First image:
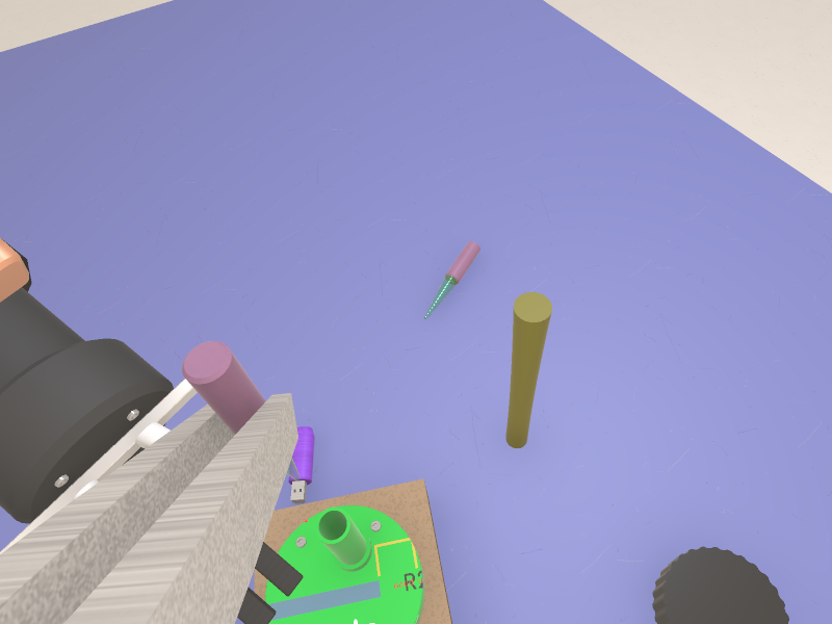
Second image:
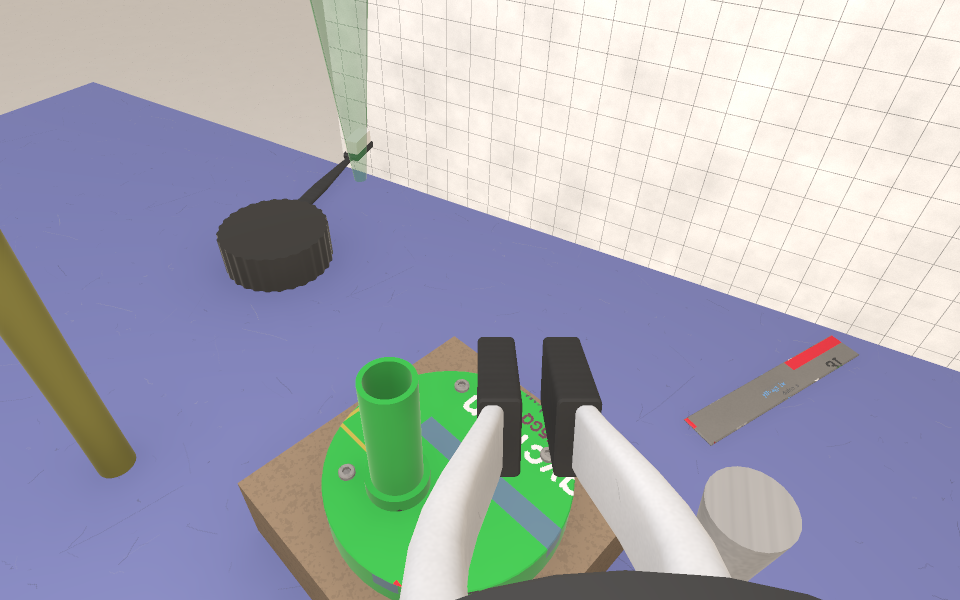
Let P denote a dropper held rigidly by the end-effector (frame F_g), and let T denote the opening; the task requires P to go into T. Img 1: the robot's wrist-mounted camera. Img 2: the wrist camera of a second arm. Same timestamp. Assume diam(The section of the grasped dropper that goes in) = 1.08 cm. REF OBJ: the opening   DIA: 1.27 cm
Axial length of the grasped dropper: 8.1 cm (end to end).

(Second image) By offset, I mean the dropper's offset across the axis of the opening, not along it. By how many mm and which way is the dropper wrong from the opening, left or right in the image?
0.8 mm left
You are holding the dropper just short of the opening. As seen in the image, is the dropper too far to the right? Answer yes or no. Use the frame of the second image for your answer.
No
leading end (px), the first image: (297, 477)
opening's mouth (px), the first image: (332, 525)
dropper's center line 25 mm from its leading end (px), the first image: (275, 450)
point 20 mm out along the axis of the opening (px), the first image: (322, 511)
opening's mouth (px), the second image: (386, 379)
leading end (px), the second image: (360, 179)
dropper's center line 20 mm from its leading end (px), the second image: (347, 73)
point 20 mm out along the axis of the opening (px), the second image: (380, 323)
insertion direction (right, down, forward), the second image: [-0.03, 0.75, 0.66]
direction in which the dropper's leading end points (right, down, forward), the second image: [-0.03, 0.74, 0.67]
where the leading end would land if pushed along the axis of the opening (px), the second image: (383, 381)
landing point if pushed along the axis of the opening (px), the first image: (332, 522)
